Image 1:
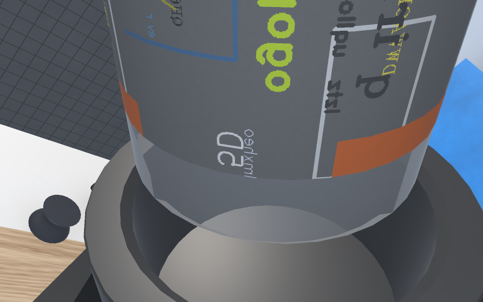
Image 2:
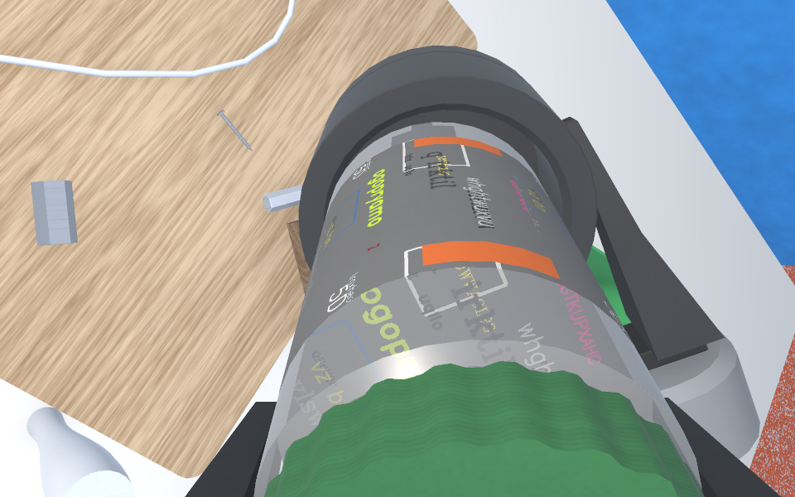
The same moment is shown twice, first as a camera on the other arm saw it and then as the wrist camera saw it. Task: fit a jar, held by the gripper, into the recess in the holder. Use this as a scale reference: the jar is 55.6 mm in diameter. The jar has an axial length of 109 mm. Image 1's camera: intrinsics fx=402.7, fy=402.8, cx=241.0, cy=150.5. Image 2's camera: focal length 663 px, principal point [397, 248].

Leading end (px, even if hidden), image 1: [273, 145]
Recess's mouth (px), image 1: [281, 185]
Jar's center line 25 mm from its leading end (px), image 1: [280, 26]
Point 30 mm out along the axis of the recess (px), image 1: [292, 49]
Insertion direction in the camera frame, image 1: [0.00, 0.80, 0.59]
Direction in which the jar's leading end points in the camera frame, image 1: [0.00, 0.81, 0.59]
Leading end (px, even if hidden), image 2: [436, 227]
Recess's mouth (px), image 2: [447, 227]
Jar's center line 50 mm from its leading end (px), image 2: [450, 334]
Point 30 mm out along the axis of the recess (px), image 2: [456, 279]
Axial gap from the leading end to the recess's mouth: 7.4 mm
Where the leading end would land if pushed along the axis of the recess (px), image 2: [435, 216]
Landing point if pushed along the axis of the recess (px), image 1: [271, 173]

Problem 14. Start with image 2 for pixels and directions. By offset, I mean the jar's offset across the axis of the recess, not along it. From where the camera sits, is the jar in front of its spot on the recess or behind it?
in front

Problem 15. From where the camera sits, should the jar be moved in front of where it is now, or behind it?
behind

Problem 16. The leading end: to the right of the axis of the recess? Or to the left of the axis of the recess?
Left

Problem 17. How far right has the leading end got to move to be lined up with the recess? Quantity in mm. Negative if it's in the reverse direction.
2.8
